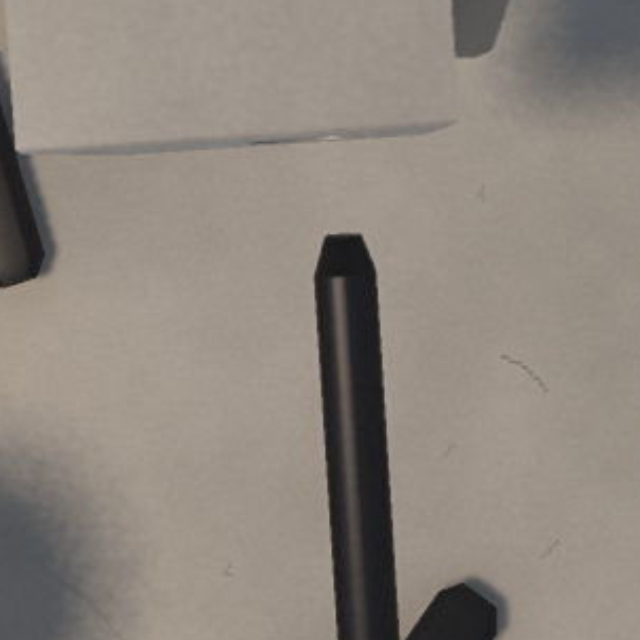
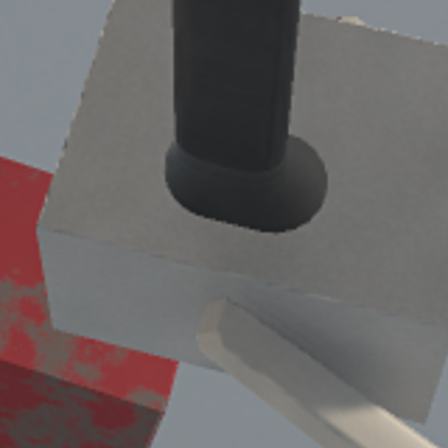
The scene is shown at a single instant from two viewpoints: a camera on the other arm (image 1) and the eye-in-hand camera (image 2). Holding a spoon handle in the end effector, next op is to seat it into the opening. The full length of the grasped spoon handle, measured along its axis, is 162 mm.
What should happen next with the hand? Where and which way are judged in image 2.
It's lined up and straight, so push it straight in.
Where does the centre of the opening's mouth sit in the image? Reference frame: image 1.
[312, 139]
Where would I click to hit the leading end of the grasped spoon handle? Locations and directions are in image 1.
[342, 235]
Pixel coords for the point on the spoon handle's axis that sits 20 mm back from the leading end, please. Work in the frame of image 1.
[354, 416]
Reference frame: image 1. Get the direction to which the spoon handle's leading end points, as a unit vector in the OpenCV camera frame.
[-0.07, -1.00, -0.04]
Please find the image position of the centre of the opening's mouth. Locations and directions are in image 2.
[245, 174]
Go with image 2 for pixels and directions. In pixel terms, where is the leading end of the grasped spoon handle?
[230, 153]
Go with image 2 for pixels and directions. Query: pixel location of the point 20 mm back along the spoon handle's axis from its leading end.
[233, 77]
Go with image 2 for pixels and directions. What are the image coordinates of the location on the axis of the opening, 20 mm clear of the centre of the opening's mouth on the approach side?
[249, 103]
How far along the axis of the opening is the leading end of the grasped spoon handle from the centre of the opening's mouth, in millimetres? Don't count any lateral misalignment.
10.7 mm
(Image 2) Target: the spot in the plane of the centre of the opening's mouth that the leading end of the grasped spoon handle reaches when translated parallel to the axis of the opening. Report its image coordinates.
[228, 189]
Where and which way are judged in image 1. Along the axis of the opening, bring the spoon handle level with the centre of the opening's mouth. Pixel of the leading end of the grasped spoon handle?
[336, 138]
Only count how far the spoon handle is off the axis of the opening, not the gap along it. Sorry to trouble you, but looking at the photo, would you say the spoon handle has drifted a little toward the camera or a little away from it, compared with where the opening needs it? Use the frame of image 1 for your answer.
away
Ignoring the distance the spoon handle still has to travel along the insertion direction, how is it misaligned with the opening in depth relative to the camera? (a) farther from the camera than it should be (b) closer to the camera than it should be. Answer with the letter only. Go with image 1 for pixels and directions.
a
